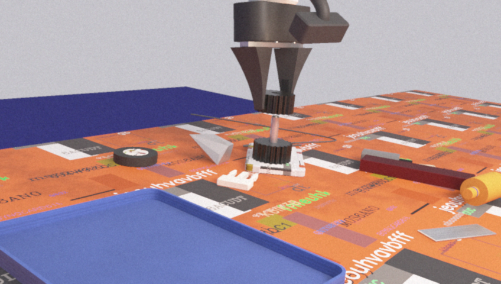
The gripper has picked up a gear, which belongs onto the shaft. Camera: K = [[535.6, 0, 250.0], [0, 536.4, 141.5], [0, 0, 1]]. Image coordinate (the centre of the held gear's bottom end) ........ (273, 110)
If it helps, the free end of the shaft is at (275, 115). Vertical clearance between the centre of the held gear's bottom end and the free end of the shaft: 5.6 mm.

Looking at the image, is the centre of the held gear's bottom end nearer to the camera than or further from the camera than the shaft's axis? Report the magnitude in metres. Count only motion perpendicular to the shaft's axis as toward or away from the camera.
Hard to tell from this view: somewhere between 0.020 m nearer and 0.008 m further. A closer look or another angle would help.
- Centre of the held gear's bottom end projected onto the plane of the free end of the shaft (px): (273, 115)
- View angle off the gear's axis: 80°
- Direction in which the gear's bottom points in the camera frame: [-0.09, 0.97, 0.23]
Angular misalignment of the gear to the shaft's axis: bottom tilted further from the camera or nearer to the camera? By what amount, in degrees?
0°
